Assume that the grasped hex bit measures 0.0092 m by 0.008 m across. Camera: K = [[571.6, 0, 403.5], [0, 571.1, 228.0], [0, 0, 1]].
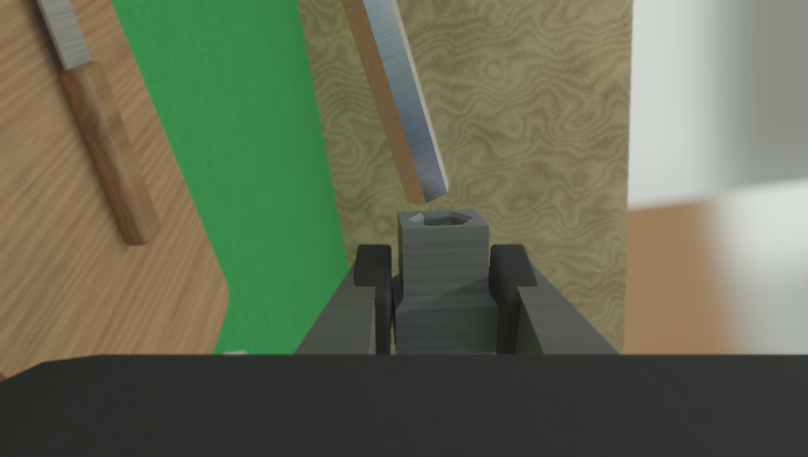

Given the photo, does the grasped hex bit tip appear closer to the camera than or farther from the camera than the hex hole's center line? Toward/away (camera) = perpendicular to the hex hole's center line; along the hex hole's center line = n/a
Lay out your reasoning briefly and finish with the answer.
Tip at [428, 195], hex hole at [440, 218]
Gap along the axis ≈ 1.9 mm
Pushed straight in, it lands at [429, 204]
Its miss has a component of 13.7 px farther from the camera
Scale that way ≈ 1.18 px/mm
Offset = 13.7 / 1.18 = 11.6 mm
=> Farther

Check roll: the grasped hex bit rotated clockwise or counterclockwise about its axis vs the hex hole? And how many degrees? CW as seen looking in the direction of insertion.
17 deg counterclockwise

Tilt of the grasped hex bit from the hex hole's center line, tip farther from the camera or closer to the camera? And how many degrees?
14 deg farther

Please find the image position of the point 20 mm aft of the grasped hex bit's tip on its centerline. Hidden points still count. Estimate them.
[399, 97]

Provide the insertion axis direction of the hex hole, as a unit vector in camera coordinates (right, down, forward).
[0.02, 0.97, 0.25]

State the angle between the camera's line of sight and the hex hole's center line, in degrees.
77

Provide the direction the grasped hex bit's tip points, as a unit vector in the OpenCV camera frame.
[0.29, 0.85, 0.45]

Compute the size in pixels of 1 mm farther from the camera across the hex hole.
1.3

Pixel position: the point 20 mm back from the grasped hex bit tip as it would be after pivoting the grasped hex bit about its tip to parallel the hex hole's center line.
[428, 89]
